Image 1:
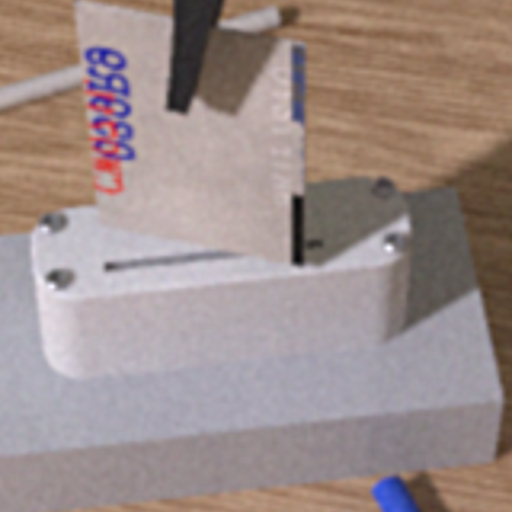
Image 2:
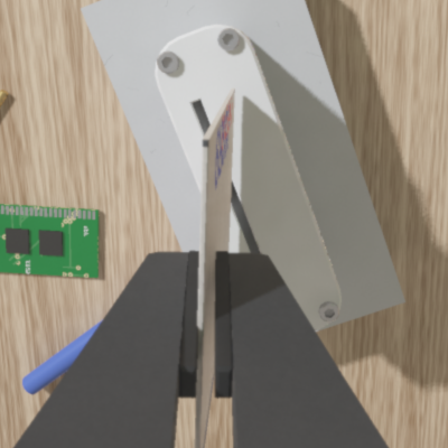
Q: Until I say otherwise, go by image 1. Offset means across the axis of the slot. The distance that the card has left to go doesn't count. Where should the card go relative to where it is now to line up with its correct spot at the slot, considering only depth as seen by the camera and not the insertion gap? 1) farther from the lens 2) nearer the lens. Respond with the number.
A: 2
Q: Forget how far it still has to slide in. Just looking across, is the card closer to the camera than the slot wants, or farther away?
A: farther away
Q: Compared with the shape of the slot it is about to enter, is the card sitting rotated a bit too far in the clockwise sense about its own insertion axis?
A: Yes
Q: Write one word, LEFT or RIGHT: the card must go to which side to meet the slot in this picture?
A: RIGHT
